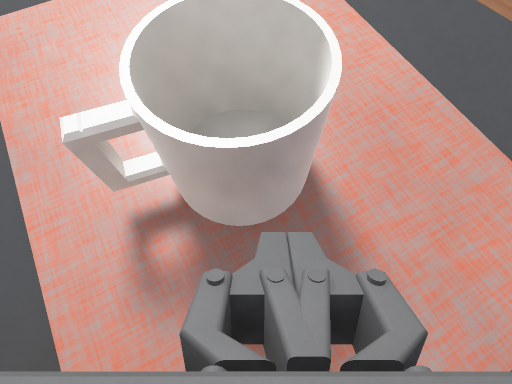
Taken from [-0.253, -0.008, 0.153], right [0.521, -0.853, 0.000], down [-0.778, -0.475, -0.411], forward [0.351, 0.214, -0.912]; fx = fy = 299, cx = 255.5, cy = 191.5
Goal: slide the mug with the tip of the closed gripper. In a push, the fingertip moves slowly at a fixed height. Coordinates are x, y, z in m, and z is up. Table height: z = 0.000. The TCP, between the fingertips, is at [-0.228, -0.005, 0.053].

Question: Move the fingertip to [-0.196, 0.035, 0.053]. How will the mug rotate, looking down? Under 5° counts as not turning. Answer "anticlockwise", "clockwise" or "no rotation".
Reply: no rotation
